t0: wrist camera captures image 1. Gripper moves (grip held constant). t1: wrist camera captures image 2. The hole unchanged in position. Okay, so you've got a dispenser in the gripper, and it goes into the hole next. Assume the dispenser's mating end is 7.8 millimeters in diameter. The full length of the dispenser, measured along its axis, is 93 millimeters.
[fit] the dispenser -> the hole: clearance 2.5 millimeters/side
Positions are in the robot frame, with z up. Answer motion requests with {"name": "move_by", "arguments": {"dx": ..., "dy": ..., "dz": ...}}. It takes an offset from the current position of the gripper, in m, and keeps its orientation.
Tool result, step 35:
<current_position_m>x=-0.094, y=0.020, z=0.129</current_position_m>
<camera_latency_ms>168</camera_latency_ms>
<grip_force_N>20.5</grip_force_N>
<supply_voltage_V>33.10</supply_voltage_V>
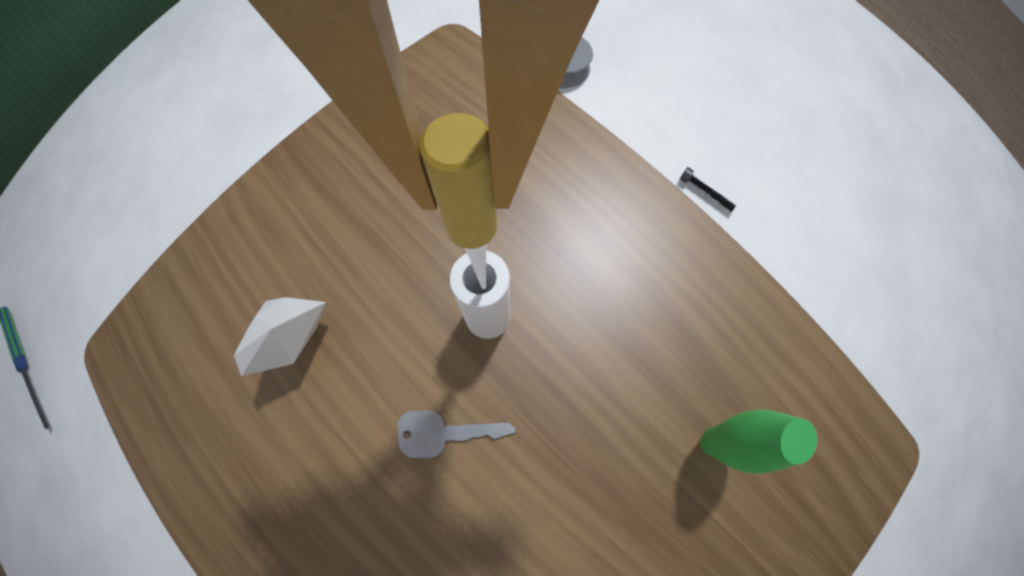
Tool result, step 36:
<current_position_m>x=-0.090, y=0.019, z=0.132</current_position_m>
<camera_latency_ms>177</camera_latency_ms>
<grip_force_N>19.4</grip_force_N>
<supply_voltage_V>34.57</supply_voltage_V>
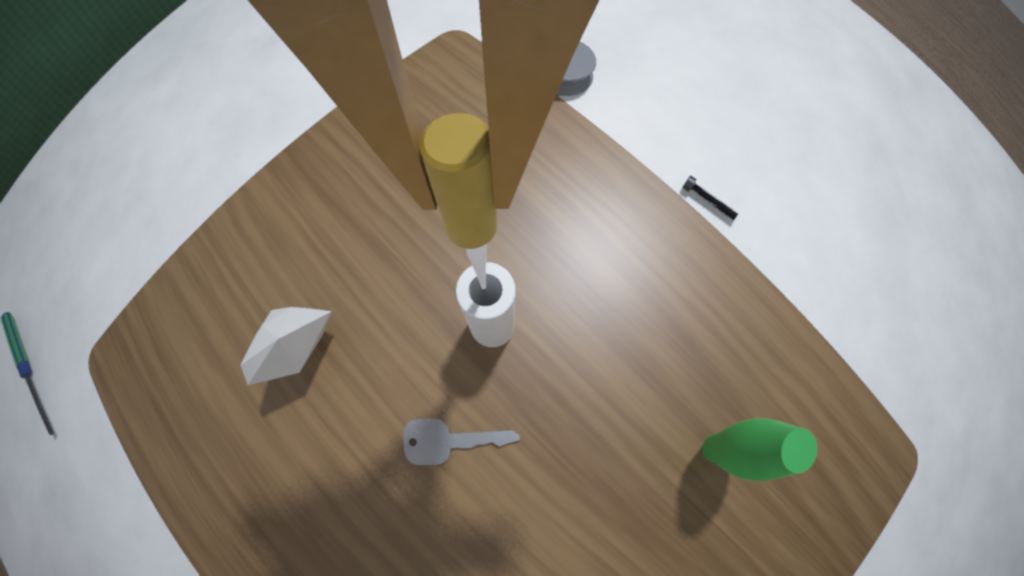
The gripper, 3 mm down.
{"name": "move_by", "arguments": {"dx": 0.000, "dy": 0.000, "dz": -0.003}}
